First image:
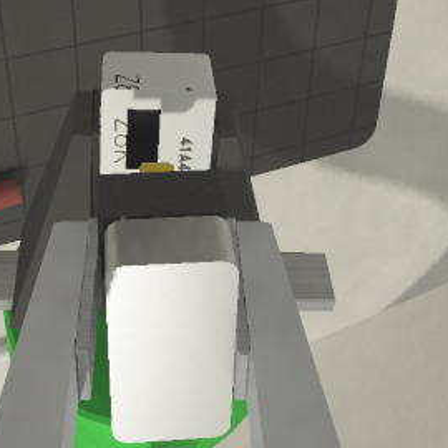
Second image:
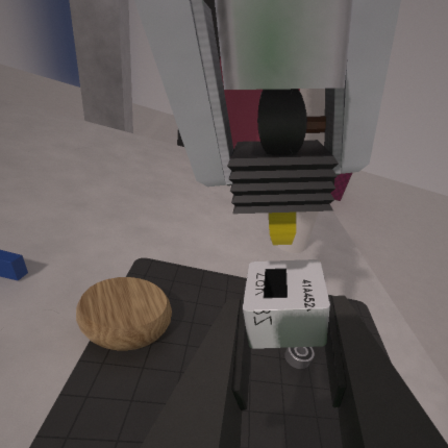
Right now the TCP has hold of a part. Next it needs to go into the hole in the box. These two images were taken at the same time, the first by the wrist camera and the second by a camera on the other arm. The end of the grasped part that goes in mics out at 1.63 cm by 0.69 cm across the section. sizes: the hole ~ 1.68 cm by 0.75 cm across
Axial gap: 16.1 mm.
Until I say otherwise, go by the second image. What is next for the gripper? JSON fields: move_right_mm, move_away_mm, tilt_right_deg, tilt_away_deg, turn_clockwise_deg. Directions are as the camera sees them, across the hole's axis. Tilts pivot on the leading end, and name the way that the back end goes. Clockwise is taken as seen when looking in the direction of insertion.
{"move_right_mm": -2.4, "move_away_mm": 0.1, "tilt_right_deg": -2, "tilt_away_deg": -2, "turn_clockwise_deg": 3}
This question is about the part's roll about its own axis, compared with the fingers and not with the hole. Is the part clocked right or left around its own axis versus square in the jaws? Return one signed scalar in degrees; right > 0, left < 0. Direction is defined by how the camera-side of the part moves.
0.1
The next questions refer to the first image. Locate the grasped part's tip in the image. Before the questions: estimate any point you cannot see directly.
(155, 186)
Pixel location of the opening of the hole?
(142, 139)
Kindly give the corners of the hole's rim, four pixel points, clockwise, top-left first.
(127, 108), (160, 109), (157, 169), (125, 169)
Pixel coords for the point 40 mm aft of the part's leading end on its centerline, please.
(170, 338)
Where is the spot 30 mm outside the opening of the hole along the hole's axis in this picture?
(145, 232)
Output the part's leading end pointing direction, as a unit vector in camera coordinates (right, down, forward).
[-0.07, -0.45, 0.89]
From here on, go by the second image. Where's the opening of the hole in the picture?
(275, 282)
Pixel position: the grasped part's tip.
(281, 235)
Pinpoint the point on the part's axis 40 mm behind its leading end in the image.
(278, 46)
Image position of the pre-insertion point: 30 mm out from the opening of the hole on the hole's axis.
(269, 185)
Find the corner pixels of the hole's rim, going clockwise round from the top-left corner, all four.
(265, 268), (286, 268), (287, 297), (263, 298)
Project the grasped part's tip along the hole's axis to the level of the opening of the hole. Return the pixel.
(283, 282)
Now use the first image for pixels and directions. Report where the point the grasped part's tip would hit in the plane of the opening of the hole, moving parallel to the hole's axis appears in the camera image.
(153, 140)
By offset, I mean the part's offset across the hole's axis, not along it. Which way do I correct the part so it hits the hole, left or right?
left
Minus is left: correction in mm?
-2 mm
